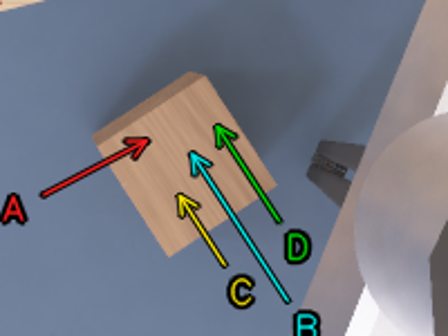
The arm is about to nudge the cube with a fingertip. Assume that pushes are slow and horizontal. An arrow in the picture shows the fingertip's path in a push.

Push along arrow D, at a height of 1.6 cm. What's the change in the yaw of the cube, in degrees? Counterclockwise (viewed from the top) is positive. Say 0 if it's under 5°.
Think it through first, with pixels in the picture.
The push goes from (279, 221) to (217, 126).
In the picture, it goes mostly up.
The center of mass is at (179, 159).
The push's line passes right of the center of mass.
Pushing up, right of the center of mass, turns it counterclockwise.
Answer: 41
